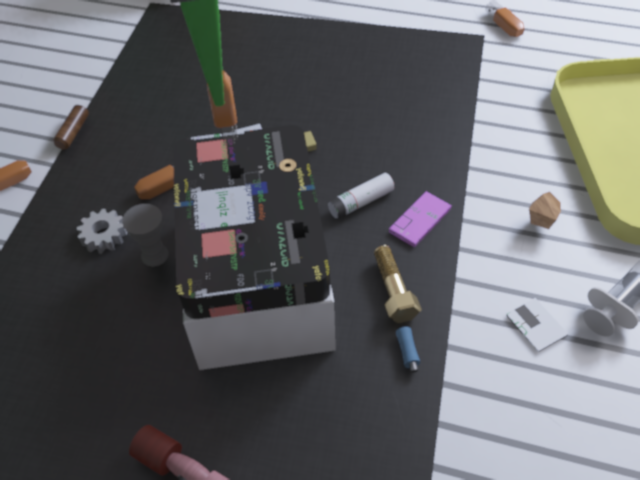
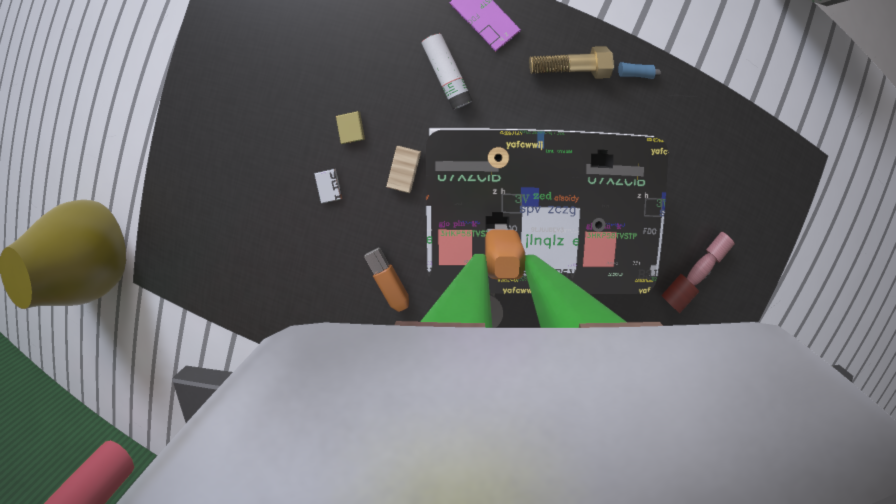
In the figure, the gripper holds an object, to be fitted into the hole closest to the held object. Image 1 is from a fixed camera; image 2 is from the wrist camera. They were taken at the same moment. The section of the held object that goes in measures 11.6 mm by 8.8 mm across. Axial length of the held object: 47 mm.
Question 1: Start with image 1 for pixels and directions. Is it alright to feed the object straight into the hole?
Yes. It's lined up and straight, so push it straight in.
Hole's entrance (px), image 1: (234, 172)
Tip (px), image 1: (228, 138)
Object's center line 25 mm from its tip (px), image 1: (222, 106)
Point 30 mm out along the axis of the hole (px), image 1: (228, 137)
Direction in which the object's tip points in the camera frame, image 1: [0.04, 0.62, 0.78]
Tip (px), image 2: (500, 236)
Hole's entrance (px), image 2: (497, 223)
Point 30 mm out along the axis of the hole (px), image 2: (500, 236)
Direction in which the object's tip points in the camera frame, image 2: [0.06, -0.26, 0.96]
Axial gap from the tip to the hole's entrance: 29.0 mm
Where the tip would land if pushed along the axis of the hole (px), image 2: (497, 223)
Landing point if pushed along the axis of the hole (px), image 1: (234, 172)
